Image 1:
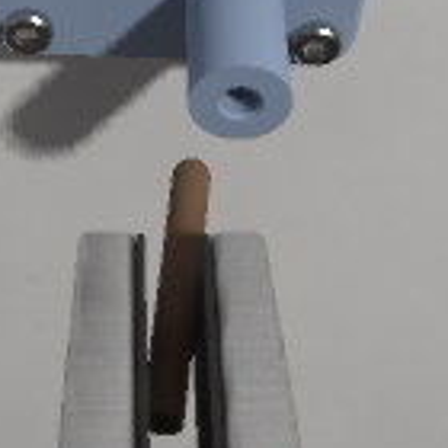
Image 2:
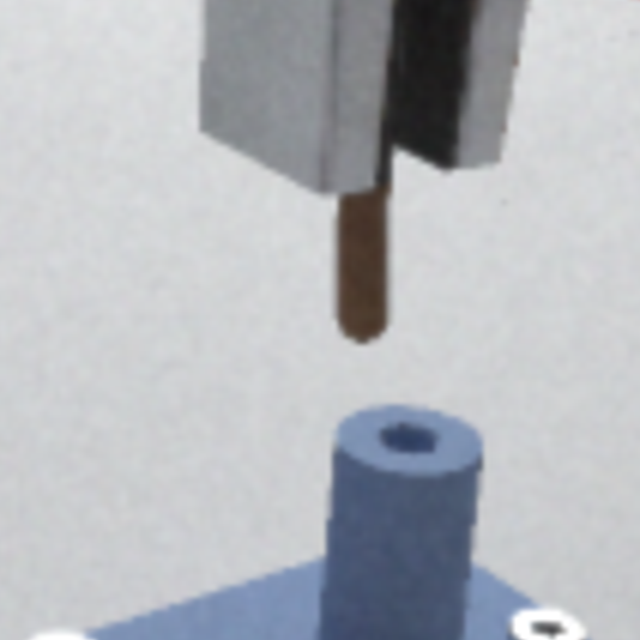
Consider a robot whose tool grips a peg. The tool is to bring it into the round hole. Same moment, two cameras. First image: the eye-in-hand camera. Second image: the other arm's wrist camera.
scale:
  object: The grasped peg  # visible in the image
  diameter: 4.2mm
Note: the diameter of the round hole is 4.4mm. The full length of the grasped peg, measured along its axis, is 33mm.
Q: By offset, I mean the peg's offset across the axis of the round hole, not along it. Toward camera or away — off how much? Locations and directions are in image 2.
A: 3 mm toward the camera.
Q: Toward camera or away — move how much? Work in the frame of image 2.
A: 3 mm away from the camera.
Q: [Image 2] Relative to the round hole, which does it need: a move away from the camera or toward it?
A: away
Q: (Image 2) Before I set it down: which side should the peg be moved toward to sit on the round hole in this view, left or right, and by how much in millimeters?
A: Right, 4 millimeters
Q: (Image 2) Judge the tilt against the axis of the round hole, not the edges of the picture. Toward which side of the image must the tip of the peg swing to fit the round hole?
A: Left
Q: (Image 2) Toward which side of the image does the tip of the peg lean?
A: Right
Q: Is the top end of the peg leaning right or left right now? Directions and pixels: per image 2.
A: Left
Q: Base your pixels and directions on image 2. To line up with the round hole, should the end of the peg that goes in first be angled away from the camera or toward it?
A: toward
